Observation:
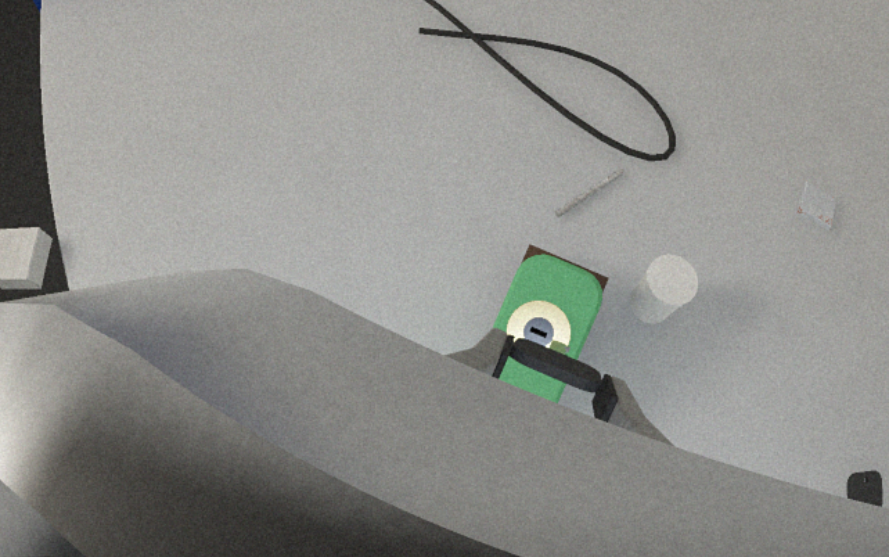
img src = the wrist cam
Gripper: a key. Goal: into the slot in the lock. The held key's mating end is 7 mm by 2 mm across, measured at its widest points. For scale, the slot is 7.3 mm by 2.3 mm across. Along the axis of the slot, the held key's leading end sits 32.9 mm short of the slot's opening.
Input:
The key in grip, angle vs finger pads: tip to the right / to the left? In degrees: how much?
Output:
5° right

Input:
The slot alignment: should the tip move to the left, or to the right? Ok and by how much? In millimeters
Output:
9.0 mm left

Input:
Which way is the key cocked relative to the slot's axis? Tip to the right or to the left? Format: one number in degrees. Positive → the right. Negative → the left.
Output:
+2

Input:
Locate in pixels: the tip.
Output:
(560, 345)

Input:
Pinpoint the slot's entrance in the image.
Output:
(538, 332)

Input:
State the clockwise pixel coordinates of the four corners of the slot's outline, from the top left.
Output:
(531, 326), (547, 333), (545, 338), (529, 331)

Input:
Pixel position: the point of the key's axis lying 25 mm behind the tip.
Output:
(558, 355)

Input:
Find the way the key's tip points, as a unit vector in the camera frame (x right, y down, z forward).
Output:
[0.03, 0.10, 0.99]

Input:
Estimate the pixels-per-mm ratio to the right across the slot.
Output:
2.4

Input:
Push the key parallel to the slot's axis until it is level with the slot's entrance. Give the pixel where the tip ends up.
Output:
(560, 333)
